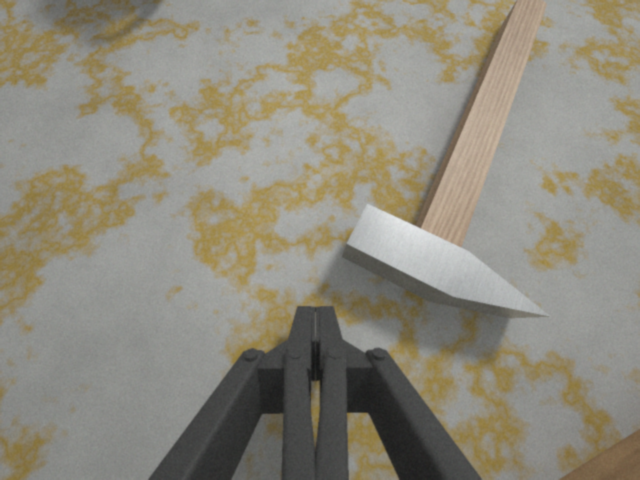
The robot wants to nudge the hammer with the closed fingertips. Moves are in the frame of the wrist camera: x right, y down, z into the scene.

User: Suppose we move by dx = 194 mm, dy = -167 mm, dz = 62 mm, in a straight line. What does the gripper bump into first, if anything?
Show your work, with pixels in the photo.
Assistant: Path of the gripper's tip: (315, 324) to (581, 68)
Height above the table: 9 mm to 9 mm
After 30 mm, a finger hits the hammer at (376, 264).
Answer: The hammer
